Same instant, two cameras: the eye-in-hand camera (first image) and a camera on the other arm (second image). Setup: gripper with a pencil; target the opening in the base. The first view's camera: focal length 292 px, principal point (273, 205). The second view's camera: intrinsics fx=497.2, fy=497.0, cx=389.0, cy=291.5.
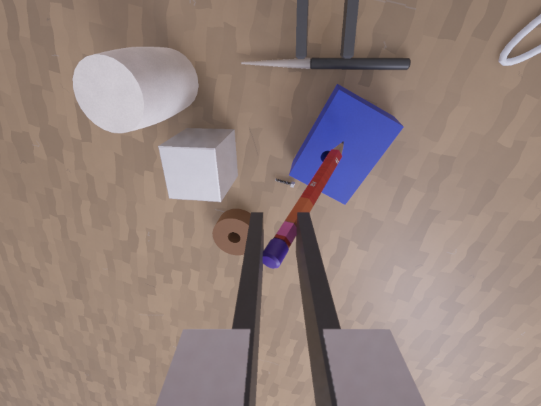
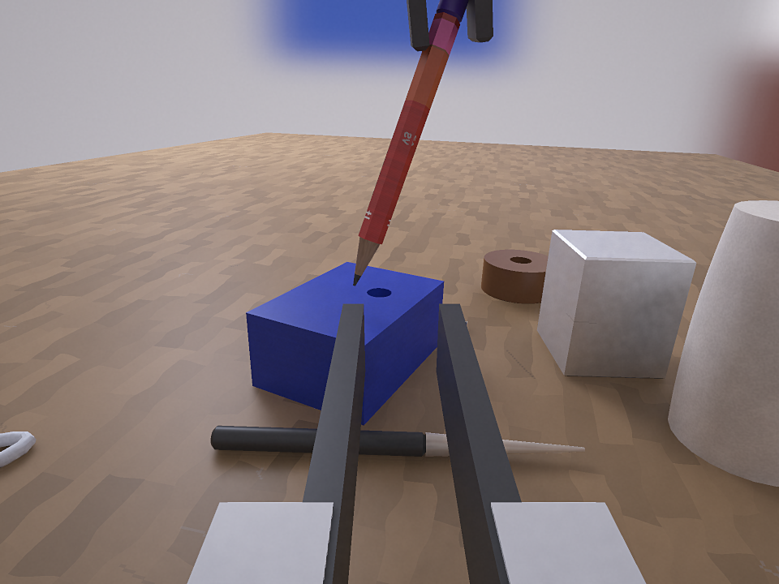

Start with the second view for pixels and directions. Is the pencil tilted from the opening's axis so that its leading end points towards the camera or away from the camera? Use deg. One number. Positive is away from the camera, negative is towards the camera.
-11.7

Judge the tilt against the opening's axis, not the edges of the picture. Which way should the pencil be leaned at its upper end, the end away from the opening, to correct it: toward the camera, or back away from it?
Toward the camera

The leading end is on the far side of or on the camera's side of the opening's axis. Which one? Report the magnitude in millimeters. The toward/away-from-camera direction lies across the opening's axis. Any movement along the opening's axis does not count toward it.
13.2 mm to the camera's side

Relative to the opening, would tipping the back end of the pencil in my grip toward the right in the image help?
No

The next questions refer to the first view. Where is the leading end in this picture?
(343, 141)

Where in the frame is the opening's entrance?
(327, 157)

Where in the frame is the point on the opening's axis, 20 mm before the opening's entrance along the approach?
(327, 168)

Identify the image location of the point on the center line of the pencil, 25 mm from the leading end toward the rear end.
(331, 161)

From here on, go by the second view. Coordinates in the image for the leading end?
(354, 285)

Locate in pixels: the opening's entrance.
(379, 292)

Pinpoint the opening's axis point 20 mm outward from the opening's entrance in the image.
(380, 243)

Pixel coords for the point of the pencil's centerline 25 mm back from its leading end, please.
(377, 219)

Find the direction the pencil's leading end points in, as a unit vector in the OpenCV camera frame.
[-0.34, 0.93, 0.15]

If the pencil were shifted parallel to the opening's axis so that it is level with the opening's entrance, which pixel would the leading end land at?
(354, 305)

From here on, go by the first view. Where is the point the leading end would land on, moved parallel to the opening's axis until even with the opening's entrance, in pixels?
(342, 138)
